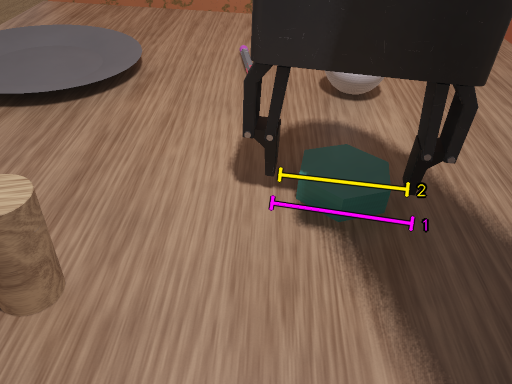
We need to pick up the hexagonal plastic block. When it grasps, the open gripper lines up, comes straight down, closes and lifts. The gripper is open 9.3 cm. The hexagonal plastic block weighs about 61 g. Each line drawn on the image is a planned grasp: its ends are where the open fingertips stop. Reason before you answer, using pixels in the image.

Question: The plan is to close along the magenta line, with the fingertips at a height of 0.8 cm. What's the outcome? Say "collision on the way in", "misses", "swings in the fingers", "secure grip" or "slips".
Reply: Open fingertips: (272, 202) and (411, 223)
Way in: clear.
The fingers overlap it by 1.2 cm from their tips.
They meet a corner or a slope.
That's too steep for friction to hold.
Answer: slips
